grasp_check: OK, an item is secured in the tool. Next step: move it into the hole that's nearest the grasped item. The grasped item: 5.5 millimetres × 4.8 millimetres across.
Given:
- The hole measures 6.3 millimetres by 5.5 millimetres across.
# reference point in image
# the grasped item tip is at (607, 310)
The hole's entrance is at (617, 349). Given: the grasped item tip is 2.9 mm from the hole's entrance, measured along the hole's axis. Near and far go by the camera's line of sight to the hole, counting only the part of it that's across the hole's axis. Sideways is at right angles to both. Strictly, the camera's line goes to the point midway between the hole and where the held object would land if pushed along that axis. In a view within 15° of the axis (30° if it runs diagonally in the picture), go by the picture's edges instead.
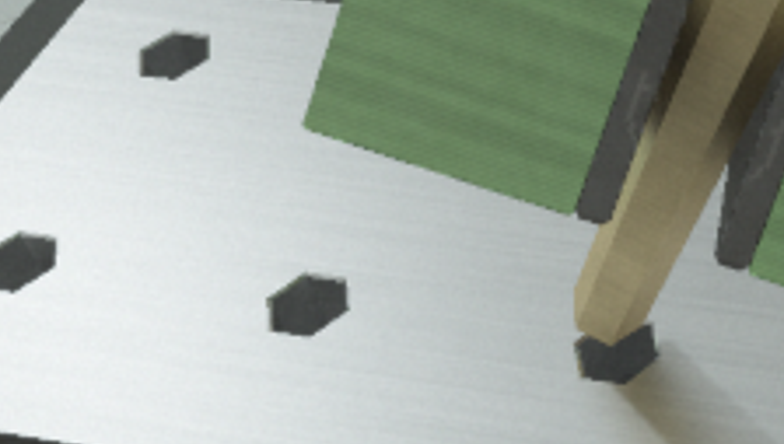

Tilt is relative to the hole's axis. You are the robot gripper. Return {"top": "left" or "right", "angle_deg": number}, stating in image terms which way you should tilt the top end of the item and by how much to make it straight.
{"top": "left", "angle_deg": 11}

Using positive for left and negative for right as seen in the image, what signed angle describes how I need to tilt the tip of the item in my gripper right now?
-11°

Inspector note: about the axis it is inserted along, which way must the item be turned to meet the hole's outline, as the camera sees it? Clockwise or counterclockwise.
counterclockwise

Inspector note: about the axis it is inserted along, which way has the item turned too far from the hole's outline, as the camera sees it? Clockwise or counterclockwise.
clockwise

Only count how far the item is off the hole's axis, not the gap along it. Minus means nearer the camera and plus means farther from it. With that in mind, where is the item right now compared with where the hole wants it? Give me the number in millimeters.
+1.4 mm

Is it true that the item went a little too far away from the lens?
Yes

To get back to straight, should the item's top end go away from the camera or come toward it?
Away

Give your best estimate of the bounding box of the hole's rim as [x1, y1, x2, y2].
[577, 318, 656, 381]

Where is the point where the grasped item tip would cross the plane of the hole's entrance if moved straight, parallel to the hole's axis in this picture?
(614, 335)
